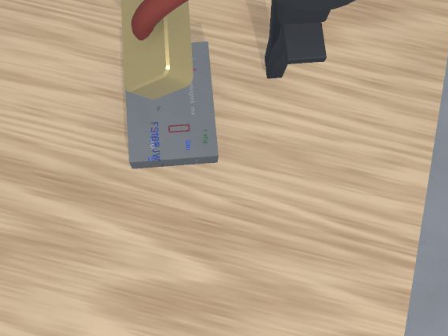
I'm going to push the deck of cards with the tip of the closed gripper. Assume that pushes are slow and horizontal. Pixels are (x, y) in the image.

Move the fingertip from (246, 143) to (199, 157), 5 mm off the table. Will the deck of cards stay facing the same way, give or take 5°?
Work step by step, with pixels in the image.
In the image, it goes mostly left.
The center of mass is at (170, 104).
The push's line passes below the center of mass.
Pushing left, below the center of mass, turns it clockwise.
Answer: No
